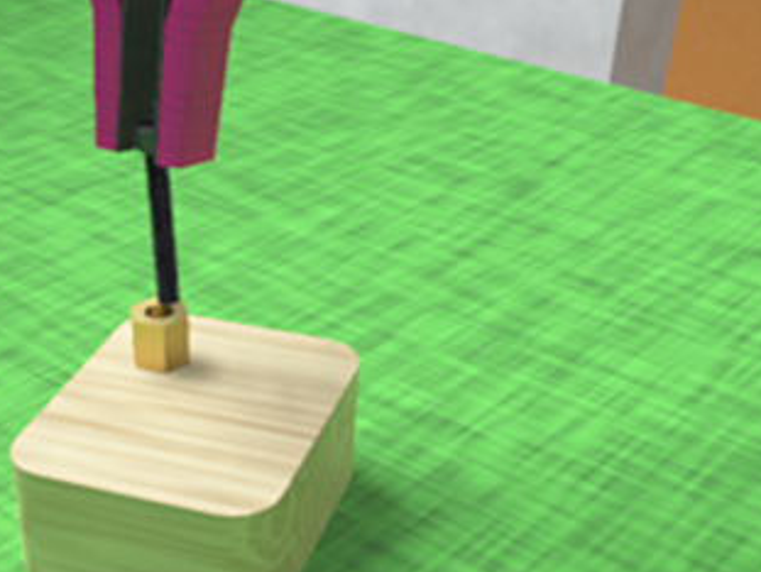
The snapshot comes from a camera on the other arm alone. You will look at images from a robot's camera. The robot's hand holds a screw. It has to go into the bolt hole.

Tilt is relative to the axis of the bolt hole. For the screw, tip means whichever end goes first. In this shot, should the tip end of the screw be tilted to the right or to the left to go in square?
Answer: It should be tilted to the left.

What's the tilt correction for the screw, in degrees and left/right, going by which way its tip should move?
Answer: 2.4° left

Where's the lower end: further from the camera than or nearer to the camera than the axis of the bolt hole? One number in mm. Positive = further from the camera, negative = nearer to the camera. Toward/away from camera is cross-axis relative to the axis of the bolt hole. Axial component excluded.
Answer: 3

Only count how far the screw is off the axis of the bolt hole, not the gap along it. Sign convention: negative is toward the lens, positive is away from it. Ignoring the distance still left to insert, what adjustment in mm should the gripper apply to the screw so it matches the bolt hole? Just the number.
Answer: -3

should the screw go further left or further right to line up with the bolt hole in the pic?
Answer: further left

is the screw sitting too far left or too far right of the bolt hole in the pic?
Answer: too far right

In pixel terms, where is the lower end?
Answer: (168, 300)

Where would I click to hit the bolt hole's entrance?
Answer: (159, 311)

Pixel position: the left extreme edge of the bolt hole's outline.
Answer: (143, 312)

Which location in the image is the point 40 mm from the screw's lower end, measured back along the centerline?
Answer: (154, 137)

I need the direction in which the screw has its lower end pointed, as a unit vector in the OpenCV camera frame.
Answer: [0.05, 0.82, 0.58]

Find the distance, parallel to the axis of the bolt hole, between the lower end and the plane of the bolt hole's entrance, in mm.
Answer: 1 mm

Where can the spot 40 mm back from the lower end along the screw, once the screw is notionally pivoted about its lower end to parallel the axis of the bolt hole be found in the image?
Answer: (162, 138)

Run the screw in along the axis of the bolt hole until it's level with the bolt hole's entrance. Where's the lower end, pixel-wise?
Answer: (169, 305)
